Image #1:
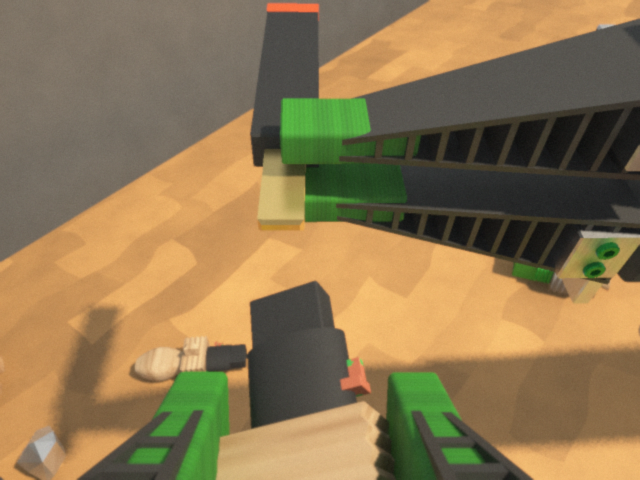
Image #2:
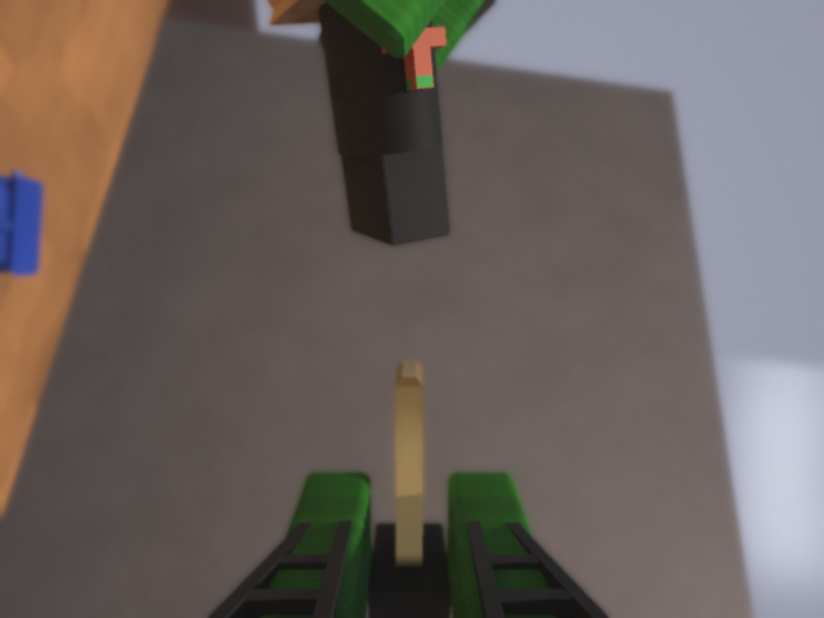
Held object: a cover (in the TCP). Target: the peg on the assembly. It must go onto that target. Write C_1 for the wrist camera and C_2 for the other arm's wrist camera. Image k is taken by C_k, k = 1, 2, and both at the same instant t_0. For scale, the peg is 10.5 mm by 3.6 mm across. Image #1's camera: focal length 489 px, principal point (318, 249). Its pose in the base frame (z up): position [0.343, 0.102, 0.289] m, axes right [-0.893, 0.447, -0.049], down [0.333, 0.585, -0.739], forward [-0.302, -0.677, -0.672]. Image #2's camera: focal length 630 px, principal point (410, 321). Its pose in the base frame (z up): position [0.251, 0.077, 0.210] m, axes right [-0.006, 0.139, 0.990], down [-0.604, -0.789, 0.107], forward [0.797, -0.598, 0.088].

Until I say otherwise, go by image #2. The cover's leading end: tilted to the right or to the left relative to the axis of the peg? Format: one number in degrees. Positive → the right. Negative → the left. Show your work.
Leading end at (397, 233)
20 mm back along its center line: (378, 64)
If it were straight, that would be at (397, 66)
The difference has a component of 18.4 px to the left
At about 8.42 px/mm, that's 18.4 / 8.42 = 2.2 mm
Its tail end leans asin(2.2 / 20) = 6° that way, so its leading end points to the right
Answer: 6

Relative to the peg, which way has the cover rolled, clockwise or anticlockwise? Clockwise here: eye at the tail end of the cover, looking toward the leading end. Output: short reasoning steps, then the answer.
Across its leading end, its midline runs from (368, 238) to (426, 228)
Matched to the peg, that would run from (366, 236) to (429, 229)
So it's rolled about 23° anticlockwise
Answer: anticlockwise

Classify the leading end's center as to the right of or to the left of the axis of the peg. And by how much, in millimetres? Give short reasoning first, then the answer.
Leading end at (397, 233), peg at (409, 368)
Gap along the axis ≈ 18.4 mm
Pushed straight on, it lands at (398, 373)
Its miss has a component of 10.8 px to the left
Scale that way ≈ 7.45 px/mm
Offset = 10.8 / 7.45 = 1.4 mm
Answer: left, 1.4 mm

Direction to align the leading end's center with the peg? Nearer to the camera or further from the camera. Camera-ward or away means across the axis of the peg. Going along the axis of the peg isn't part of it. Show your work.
Image #2: leading end at (397, 233), peg at (409, 368)
Image #1: leading end at (290, 298), peg at (280, 227)
Let g be the gap along the axis, d the offset away from image #2's camera, and s the offset to the right in image #2
s ≈ -1.5 mm
In image #2 it looks 17.1 mm out along the axis: 0.97 g + 0.26 d = 17.1
In image #1 it looks 2.7 mm across the axis (right is positive): -1.0 d - 0.09 s = 2.7
Solving: g = 18.3 mm, d = -2.6 mm
Answer: further

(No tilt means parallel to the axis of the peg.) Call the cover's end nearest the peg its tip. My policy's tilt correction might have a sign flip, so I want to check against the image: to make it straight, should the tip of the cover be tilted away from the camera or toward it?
The tip should be tilted toward the camera.

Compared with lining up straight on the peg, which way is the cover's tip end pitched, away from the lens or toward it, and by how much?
Away from the lens, 7°

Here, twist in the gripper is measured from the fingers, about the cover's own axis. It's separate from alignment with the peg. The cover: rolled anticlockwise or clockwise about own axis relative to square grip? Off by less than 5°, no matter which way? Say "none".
anticlockwise
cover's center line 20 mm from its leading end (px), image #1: (300, 394)
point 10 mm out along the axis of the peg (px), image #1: (278, 261)
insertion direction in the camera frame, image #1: [-0.01, -0.76, 0.65]
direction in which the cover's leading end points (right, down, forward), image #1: [-0.13, -0.82, 0.56]
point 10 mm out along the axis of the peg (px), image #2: (409, 296)
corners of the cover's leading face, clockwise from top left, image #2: (349, 231), (403, 222), (452, 235), (390, 247)
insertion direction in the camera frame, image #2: [0.00, 0.98, 0.19]
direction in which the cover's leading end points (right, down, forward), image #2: [0.11, 0.94, 0.31]
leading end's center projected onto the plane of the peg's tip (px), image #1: (292, 232)
